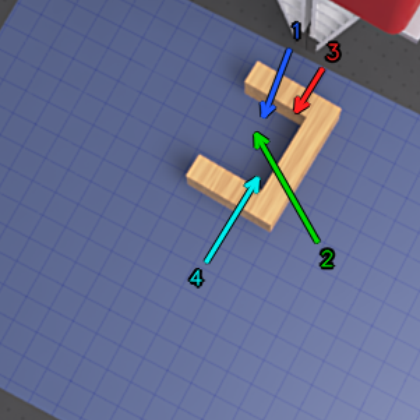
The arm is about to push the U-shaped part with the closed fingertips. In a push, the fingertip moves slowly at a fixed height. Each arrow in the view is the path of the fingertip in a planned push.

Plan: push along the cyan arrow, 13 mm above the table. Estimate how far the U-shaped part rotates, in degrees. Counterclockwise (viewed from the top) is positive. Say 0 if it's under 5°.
0
